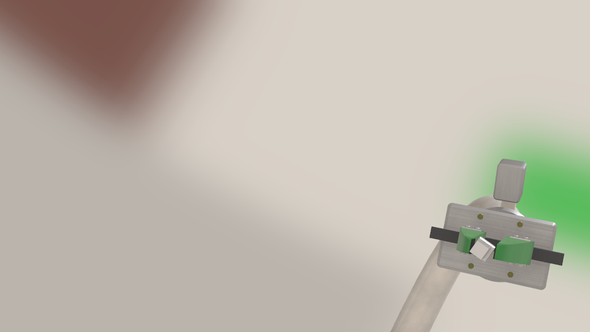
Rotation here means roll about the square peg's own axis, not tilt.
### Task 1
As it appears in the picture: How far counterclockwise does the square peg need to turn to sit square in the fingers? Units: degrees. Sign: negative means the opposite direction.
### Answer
24
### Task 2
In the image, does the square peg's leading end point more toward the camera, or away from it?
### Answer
toward
